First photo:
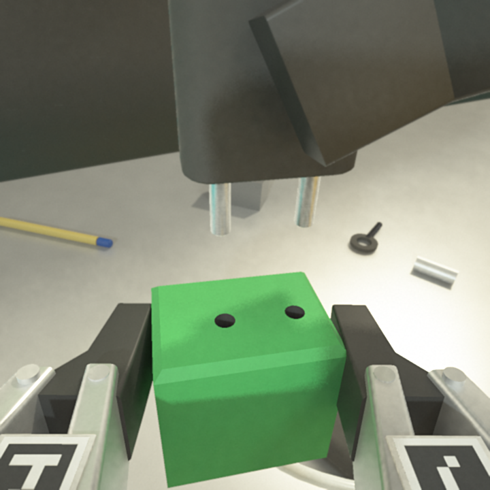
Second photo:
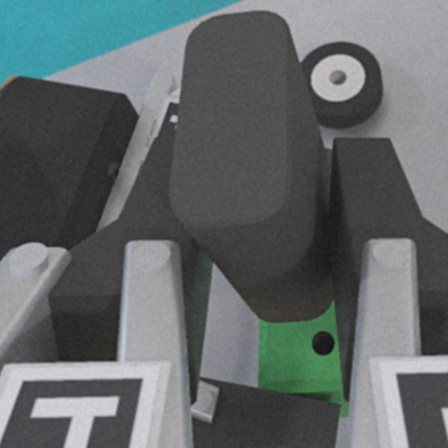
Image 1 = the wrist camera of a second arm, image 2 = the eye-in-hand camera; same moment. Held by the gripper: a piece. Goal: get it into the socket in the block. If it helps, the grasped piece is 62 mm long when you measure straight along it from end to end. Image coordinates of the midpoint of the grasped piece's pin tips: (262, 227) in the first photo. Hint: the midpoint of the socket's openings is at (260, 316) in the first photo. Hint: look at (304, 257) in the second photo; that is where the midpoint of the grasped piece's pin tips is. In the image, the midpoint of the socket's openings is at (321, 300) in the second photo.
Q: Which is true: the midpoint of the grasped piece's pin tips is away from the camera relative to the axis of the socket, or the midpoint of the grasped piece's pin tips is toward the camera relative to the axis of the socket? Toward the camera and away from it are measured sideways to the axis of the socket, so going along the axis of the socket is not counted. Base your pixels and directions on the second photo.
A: away
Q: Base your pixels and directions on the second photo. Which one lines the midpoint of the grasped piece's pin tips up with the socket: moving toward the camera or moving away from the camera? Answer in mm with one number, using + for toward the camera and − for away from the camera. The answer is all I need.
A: 2
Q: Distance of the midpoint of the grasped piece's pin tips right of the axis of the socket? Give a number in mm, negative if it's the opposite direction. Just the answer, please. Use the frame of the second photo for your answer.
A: -1
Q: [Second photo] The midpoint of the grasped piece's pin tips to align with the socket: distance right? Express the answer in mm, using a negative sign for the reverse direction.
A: 1
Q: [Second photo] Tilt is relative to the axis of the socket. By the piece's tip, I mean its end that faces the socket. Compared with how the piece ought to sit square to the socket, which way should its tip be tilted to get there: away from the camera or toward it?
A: Away from the camera
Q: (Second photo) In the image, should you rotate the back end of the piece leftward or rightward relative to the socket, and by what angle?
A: Rightward, 4°
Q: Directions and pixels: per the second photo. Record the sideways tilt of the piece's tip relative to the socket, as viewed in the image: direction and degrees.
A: Right, 4°
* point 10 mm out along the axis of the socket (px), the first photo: (262, 286)
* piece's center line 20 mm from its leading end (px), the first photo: (268, 142)
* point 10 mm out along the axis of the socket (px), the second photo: (319, 288)
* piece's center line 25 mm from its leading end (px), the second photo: (282, 210)
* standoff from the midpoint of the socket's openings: 28 mm
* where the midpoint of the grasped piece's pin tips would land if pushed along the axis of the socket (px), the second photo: (314, 295)
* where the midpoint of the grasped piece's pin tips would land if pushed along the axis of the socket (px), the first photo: (257, 321)
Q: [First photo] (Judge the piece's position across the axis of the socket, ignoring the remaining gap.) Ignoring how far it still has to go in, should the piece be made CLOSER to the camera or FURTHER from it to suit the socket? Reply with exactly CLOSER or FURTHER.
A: FURTHER
